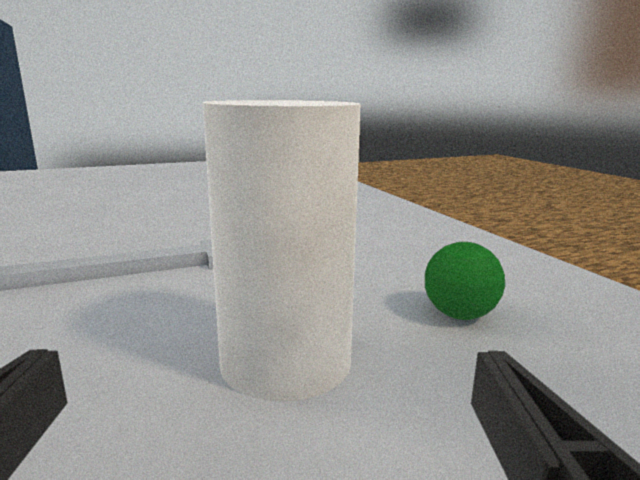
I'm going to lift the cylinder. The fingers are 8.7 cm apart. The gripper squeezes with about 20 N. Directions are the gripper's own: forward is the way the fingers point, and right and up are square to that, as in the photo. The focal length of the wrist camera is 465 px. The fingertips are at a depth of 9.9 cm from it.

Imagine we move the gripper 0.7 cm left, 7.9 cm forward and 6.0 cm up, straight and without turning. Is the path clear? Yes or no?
Yes

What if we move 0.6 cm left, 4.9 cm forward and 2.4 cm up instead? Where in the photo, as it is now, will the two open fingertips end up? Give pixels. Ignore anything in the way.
(115, 207) and (409, 209)

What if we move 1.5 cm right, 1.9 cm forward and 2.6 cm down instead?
(171, 417) and (493, 418)
